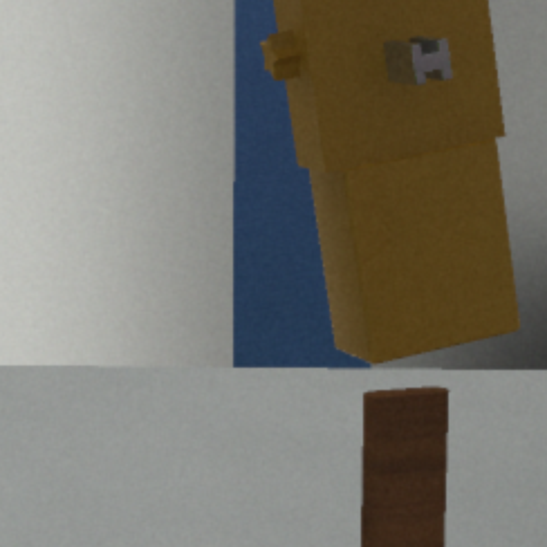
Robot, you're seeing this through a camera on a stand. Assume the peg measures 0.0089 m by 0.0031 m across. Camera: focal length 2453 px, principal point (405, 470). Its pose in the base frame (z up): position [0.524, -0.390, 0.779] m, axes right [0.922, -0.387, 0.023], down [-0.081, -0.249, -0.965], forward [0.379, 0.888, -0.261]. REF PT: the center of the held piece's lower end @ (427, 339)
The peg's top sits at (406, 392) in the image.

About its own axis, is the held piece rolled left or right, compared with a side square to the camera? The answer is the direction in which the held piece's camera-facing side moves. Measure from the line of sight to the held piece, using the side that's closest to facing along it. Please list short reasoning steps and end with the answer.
Across its lower end, its midline runs from (352, 357) to (501, 322)
Square to the camera, that would run from (346, 351) to (508, 328)
So it's rolled about 22° right
Final answer: Right
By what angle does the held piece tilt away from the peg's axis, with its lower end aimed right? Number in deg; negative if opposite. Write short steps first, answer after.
Lower end at (427, 339)
30 mm back along its center line: (385, 31)
If it were straight, that would be at (435, 28)
The difference has a component of 50.4 px left
At about 10.61 px/mm, that's 50.4 / 10.61 = 4.8 mm
Its upper end leans asin(4.8 / 30) = 9° that way, so its lower end points right
Final answer: 9
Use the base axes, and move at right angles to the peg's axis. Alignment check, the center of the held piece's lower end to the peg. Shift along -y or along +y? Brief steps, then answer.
Move right ≈ -2.0 mm, along [0.92, -0.40, 0.00]
Move farther from the camera ≈ 2.4 mm, along [0.40, 0.92, 0.00]
y: -2.0 × -0.4 + 2.4 × 0.92 = 3.0 mm
Final answer: +y
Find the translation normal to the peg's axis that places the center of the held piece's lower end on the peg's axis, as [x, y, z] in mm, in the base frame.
[-0.9, 3.0, 0.0]
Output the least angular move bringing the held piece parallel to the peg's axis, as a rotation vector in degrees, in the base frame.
[3, 9, 0]
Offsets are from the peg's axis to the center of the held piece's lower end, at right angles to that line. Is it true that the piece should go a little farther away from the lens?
Yes
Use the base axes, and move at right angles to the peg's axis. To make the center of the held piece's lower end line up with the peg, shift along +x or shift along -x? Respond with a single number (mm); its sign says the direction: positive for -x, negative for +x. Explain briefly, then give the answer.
Move right ≈ -2.0 mm, along [0.92, -0.40, 0.00]
Move farther from the camera ≈ 2.4 mm, along [0.40, 0.92, 0.00]
x: -2.0 × 0.92 + 2.4 × 0.4 = -0.9 mm
Final answer: 0.9
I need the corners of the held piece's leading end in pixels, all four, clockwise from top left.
(333, 349), (479, 315), (523, 330), (372, 365)
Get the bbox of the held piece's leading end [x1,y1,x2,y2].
[333, 315, 523, 365]
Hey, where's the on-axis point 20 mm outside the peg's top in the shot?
(411, 191)
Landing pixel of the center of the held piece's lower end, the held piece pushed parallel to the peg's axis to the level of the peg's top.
(426, 398)
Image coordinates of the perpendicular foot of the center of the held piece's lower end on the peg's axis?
(407, 334)
